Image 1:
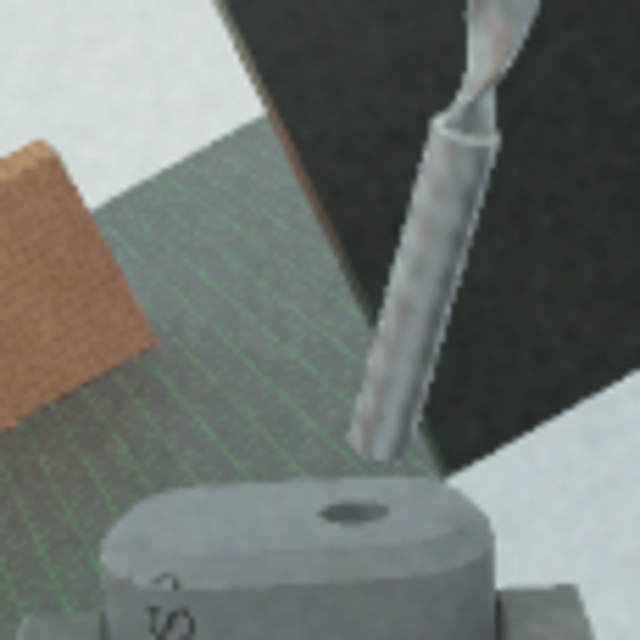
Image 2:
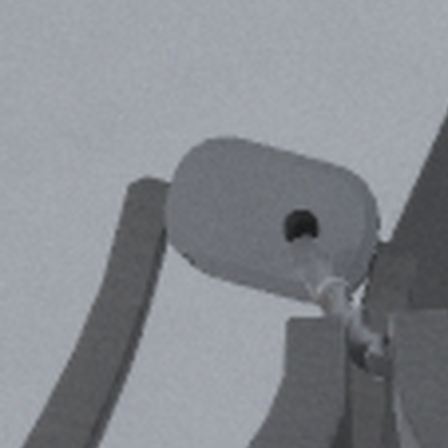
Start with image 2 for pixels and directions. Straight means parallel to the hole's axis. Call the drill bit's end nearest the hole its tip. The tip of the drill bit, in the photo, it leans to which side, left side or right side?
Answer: left
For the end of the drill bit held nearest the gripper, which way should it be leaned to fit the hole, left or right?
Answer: left
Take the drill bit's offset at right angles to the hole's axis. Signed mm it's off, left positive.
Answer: -0.8 mm
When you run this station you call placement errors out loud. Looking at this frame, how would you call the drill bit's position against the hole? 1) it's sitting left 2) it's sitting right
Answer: 2
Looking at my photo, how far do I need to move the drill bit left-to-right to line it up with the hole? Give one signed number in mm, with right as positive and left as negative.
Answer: -0.8 mm
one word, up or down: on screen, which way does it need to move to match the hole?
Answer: up
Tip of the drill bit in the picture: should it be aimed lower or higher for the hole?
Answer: lower
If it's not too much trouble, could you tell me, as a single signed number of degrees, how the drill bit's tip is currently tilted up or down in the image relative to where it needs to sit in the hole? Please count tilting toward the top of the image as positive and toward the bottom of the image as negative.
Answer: +17.4°
